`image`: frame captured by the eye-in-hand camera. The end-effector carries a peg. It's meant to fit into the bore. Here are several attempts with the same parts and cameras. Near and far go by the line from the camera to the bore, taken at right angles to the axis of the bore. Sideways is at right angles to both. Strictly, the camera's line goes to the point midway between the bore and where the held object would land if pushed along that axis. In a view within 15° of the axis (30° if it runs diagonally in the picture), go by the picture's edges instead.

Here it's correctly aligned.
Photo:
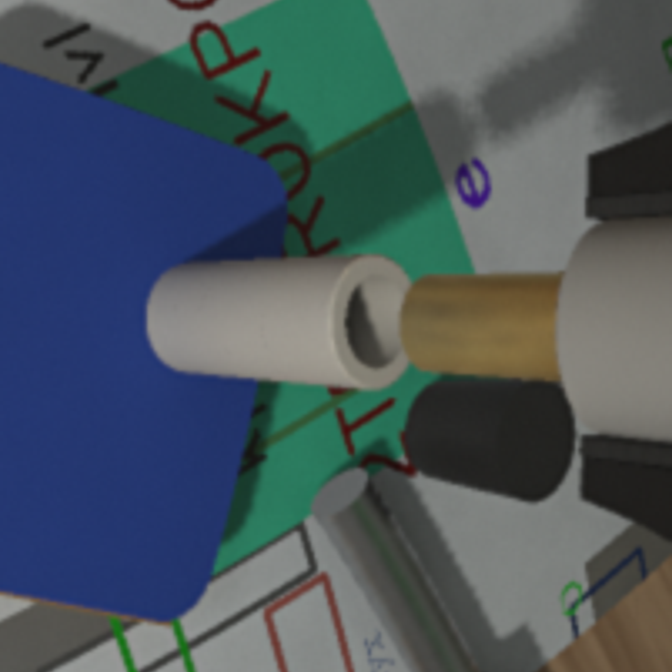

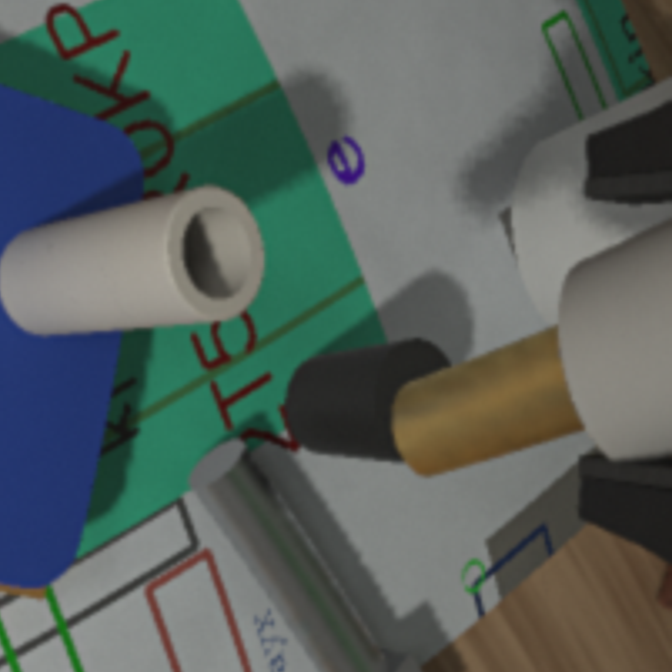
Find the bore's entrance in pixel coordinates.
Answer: (217, 253)
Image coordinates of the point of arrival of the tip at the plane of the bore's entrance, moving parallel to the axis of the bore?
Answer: (310, 425)

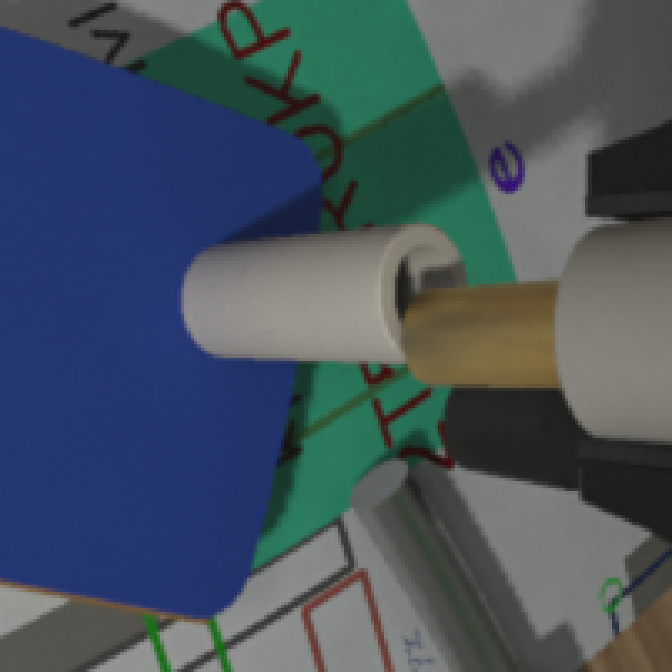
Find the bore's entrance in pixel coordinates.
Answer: (425, 293)
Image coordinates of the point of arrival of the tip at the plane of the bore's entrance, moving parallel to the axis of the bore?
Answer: (425, 336)

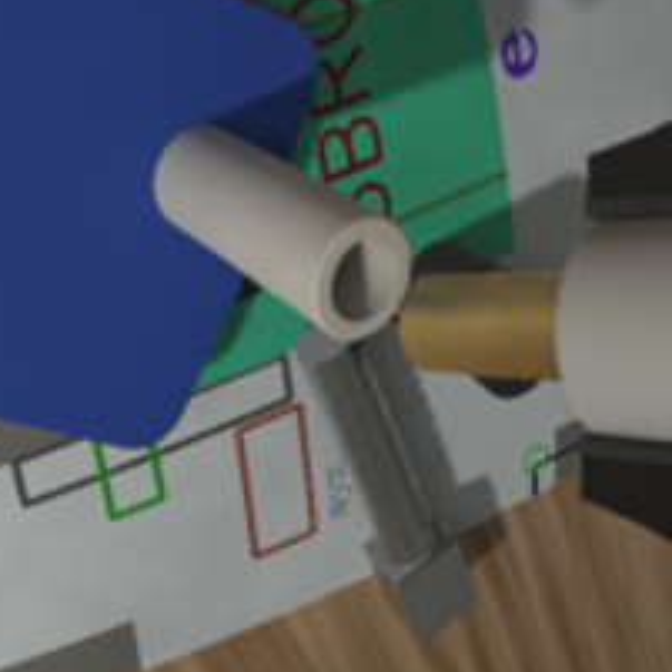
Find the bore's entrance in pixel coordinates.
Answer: (364, 280)
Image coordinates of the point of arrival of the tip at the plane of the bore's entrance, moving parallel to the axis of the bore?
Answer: (364, 279)

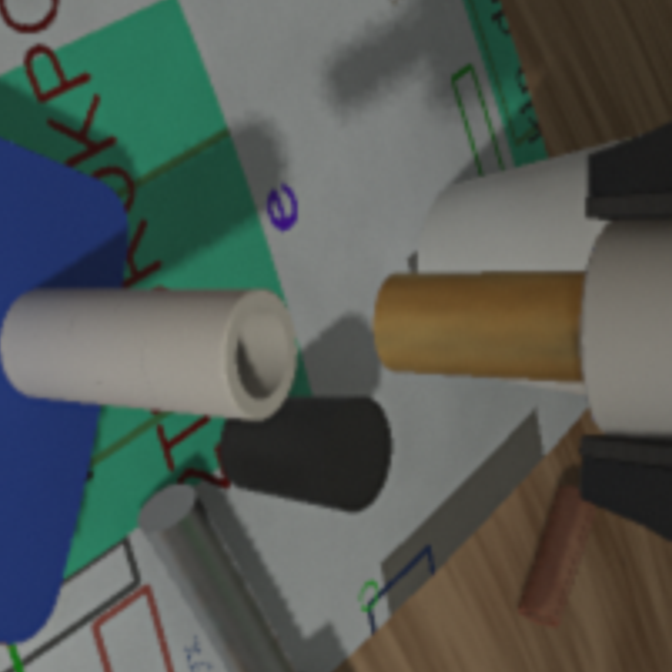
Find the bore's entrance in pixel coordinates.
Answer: (262, 354)
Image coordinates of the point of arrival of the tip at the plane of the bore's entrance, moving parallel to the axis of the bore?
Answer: (253, 319)

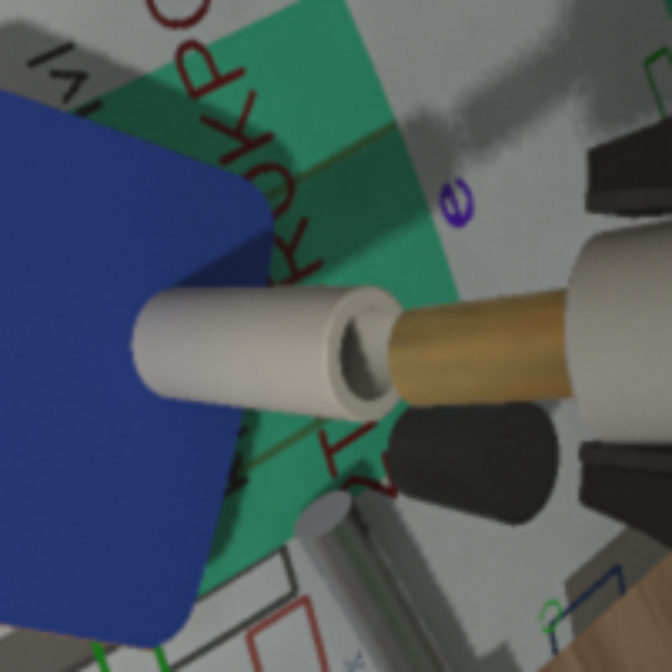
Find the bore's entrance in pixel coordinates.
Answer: (371, 353)
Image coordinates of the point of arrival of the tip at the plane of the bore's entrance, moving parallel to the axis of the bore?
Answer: (364, 354)

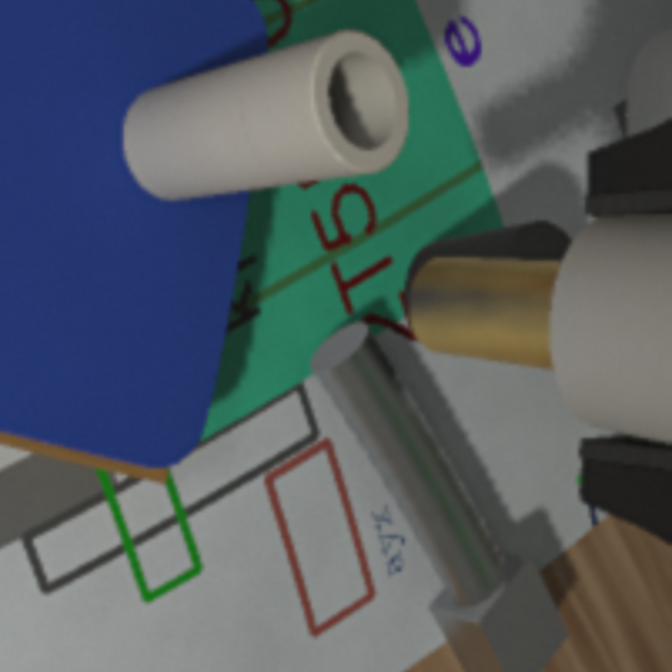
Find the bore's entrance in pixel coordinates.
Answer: (363, 100)
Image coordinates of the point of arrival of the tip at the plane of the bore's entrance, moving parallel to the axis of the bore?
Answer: (427, 304)

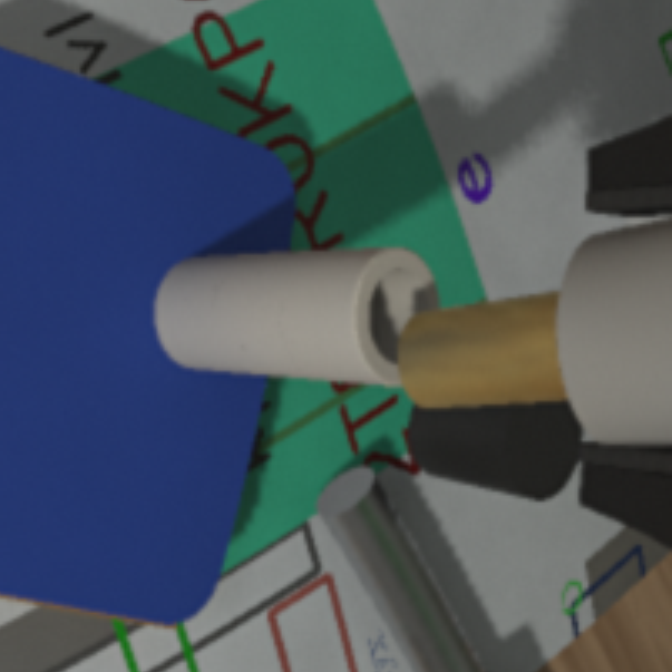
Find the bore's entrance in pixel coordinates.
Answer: (399, 316)
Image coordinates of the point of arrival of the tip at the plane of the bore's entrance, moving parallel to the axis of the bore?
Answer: (397, 357)
